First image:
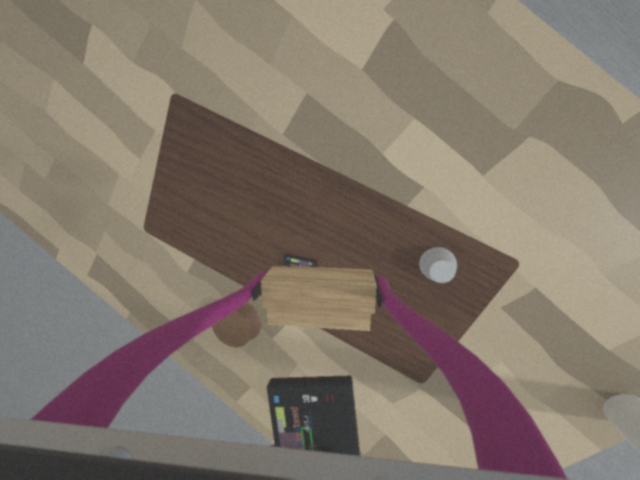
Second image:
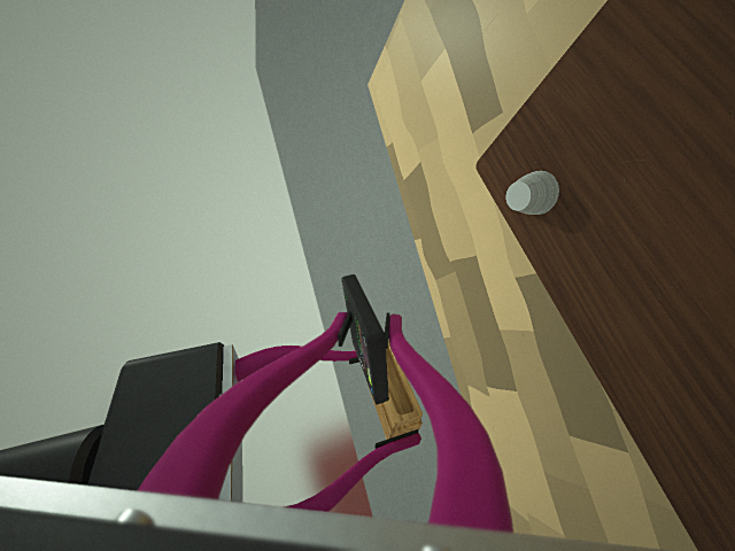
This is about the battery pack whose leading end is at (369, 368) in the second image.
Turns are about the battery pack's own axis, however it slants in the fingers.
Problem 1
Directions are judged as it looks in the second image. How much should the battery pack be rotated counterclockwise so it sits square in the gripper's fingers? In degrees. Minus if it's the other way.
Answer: -24
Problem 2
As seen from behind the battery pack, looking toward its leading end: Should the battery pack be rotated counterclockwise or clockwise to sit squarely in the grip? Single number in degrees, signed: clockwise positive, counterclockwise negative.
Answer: 24
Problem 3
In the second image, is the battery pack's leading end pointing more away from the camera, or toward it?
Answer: away
